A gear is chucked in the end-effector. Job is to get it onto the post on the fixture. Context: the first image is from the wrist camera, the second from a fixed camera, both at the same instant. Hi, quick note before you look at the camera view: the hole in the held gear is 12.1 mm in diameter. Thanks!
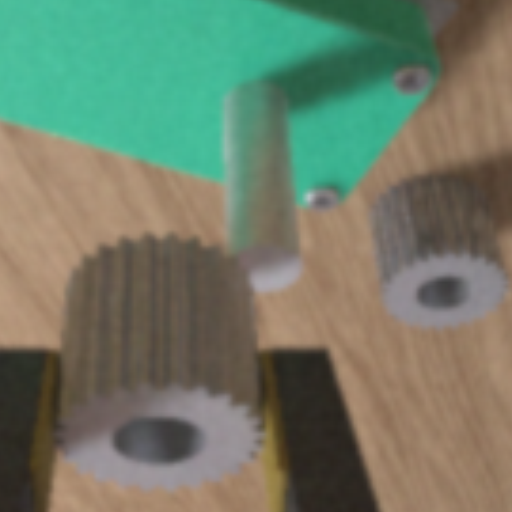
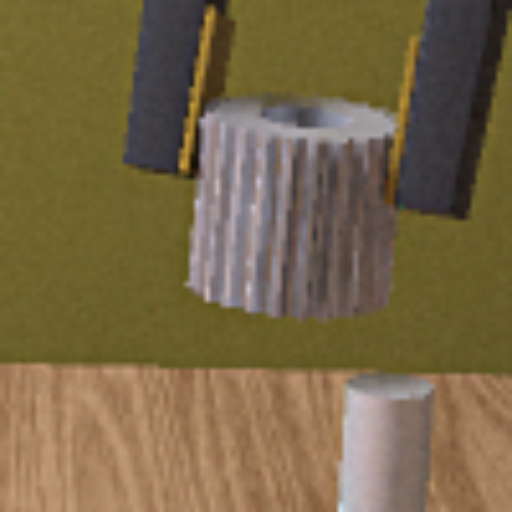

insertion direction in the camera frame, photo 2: [-0.06, 1.00, 0.03]
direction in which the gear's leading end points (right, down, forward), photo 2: [-0.09, 1.00, 0.03]
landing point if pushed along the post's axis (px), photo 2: (284, 359)
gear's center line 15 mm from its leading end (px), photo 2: (299, 177)
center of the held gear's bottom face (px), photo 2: (288, 290)
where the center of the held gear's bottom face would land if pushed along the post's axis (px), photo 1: (161, 242)
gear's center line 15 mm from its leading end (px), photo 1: (159, 384)
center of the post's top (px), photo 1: (264, 268)
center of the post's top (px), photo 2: (390, 385)
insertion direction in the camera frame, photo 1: [0.04, -0.70, 0.71]
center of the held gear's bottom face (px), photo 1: (159, 292)
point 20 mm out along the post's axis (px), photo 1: (270, 383)
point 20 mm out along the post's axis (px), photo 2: (399, 231)

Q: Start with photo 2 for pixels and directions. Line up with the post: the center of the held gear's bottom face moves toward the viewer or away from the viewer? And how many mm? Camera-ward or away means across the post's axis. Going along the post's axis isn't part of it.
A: 9 mm toward

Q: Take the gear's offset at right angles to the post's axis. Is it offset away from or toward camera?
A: Away
